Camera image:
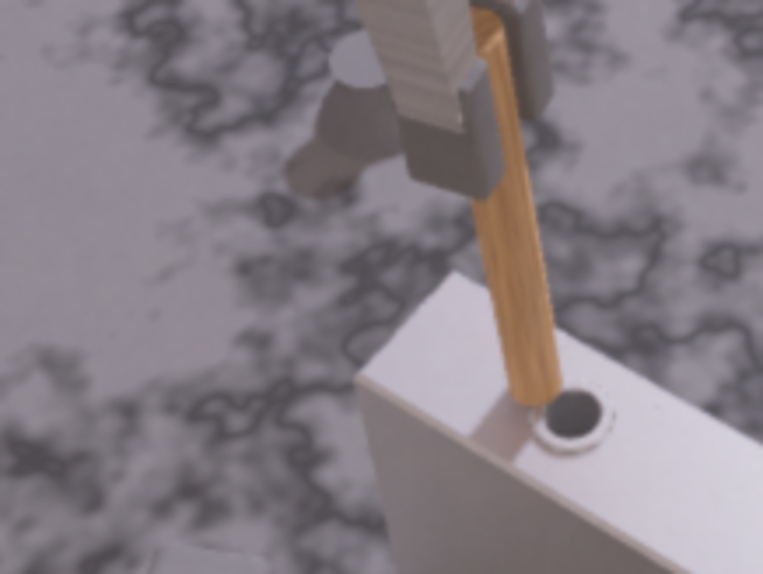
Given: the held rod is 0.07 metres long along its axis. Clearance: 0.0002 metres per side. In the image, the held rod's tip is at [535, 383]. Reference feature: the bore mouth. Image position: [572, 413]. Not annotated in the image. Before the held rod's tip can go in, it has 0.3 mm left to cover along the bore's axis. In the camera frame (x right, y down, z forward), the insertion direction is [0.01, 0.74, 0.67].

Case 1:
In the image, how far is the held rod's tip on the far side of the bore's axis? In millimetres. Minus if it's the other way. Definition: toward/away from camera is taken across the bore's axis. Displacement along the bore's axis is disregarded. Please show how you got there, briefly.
Tip at [535, 383], bore at [572, 413]
Gap along the axis ≈ 0.3 mm
Pushed straight in, it lands at [535, 384]
Its miss has a component of 34.1 px away from the camera
Scale that way ≈ 6.2 px/mm
Offset = 34.1 / 6.2 = 5.5 mm
=> 5.5
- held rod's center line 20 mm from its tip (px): [519, 293]
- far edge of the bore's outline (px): [569, 388]
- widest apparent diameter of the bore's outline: 59 px
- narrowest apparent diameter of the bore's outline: 50 px
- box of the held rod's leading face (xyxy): [508, 360, 563, 406]
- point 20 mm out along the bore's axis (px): [562, 324]
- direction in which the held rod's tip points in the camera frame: [0.04, 0.74, 0.67]
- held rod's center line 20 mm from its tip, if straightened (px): [523, 294]
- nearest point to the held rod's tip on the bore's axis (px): [572, 412]
